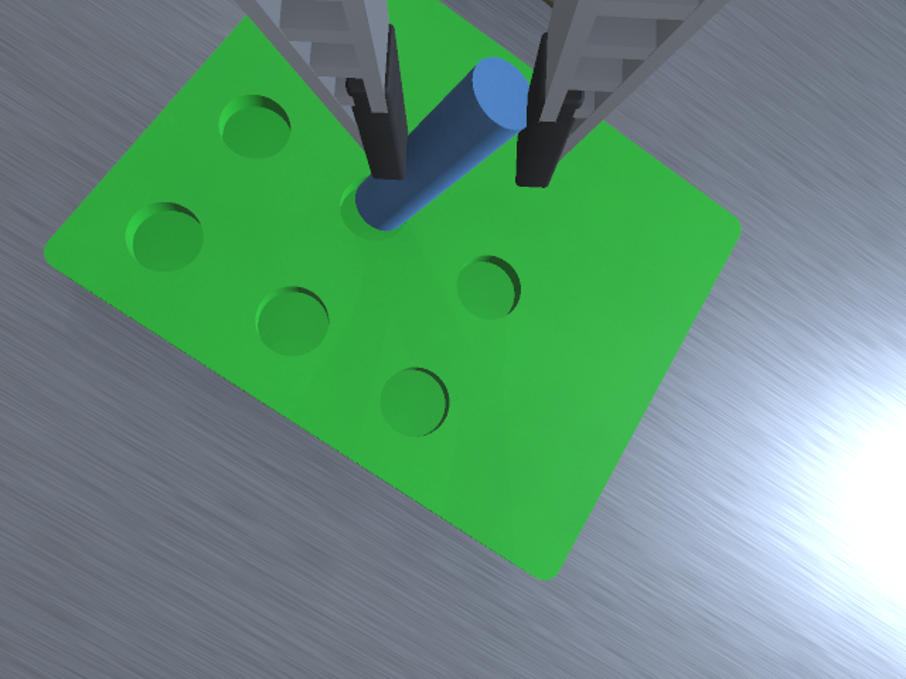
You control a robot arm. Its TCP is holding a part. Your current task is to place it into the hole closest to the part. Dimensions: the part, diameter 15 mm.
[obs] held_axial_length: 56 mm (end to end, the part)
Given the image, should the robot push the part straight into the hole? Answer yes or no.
No. Tilt the part's top 19.1 deg to the left and 7.4 deg toward the viewer, pivoting on its leading end. Shift the part 2 mm to the left. Then guide it straight in.
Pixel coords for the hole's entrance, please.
(374, 208)
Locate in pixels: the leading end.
(381, 204)
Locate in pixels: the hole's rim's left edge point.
(340, 199)
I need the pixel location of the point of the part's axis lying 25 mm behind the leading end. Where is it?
(426, 163)
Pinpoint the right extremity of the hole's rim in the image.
(407, 216)
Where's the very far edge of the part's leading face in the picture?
(385, 180)
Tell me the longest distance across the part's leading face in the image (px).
58
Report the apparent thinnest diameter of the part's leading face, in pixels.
45
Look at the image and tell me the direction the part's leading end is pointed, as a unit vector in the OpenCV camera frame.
[-0.53, 0.19, 0.83]
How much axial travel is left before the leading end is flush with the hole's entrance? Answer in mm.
5 mm
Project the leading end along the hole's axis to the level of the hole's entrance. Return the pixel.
(379, 211)
